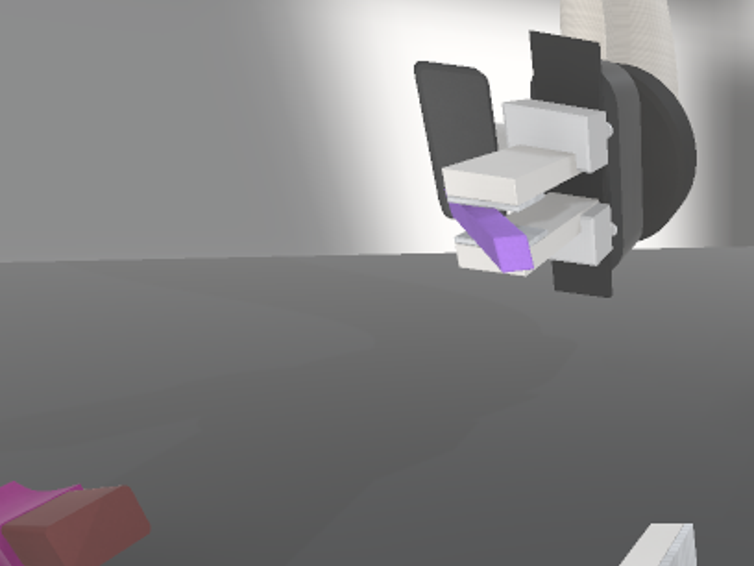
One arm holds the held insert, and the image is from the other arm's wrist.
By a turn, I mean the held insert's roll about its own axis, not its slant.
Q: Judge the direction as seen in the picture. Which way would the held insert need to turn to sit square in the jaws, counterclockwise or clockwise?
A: Clockwise
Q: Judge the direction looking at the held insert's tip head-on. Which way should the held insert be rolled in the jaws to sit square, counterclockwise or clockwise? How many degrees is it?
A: Clockwise, 7°
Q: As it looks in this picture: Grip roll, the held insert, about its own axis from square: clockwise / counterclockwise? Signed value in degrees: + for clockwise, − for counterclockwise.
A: -7
